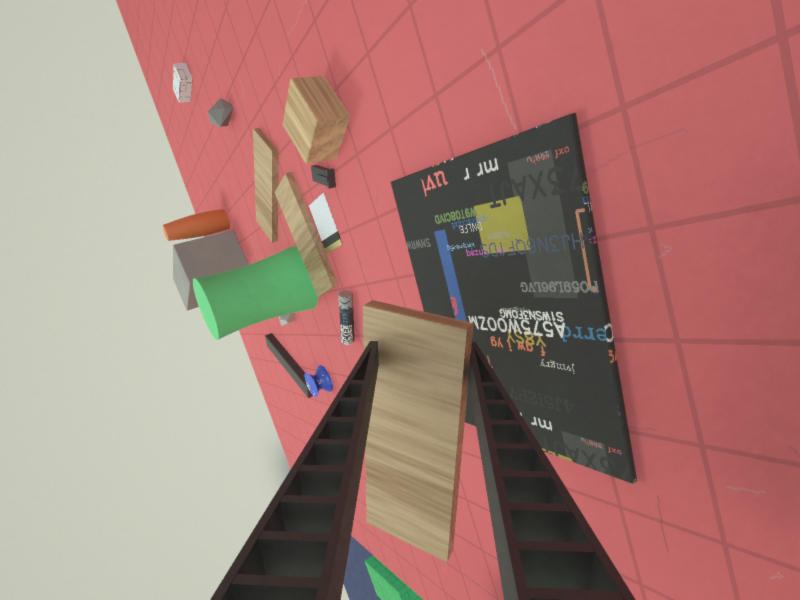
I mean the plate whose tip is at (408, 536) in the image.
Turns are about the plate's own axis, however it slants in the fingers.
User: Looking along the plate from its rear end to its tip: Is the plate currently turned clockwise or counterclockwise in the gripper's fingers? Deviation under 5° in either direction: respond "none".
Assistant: Clockwise

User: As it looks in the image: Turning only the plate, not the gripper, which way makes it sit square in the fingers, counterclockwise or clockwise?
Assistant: Counterclockwise

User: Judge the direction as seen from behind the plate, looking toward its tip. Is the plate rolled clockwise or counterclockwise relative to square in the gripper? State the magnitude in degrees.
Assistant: Clockwise, 26°

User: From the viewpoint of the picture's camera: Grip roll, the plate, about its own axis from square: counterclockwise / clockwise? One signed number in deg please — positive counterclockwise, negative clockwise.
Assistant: -26
